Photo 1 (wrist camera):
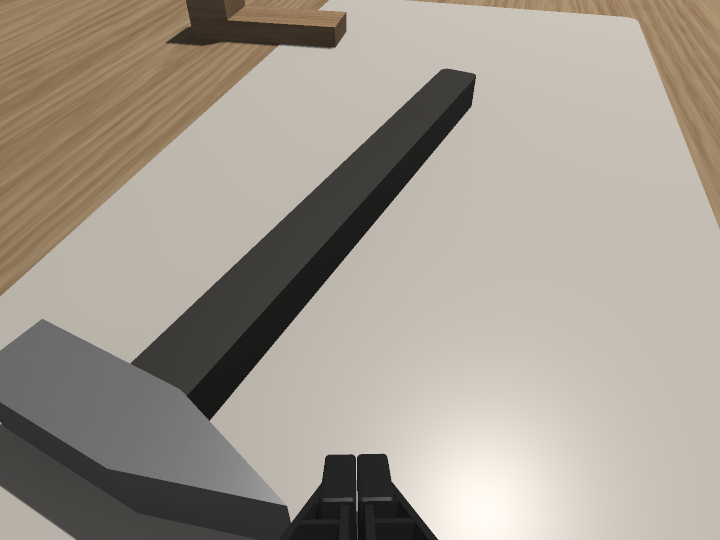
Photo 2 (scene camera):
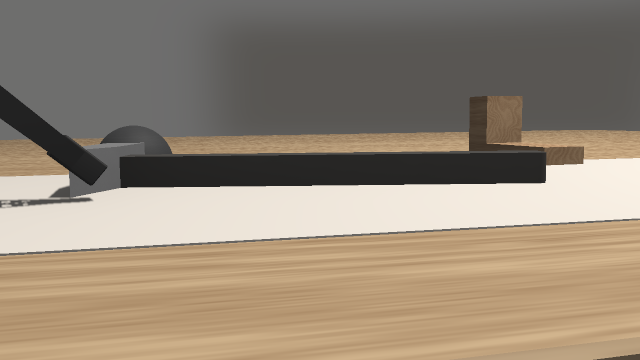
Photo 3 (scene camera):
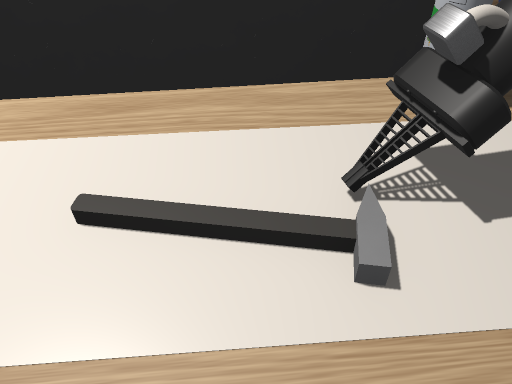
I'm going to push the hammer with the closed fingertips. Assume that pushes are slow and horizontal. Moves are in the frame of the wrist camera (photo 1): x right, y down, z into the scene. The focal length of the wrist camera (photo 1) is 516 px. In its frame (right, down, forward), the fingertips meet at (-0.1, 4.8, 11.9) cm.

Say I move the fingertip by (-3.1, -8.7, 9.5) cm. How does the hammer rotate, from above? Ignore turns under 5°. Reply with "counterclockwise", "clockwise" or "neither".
counterclockwise
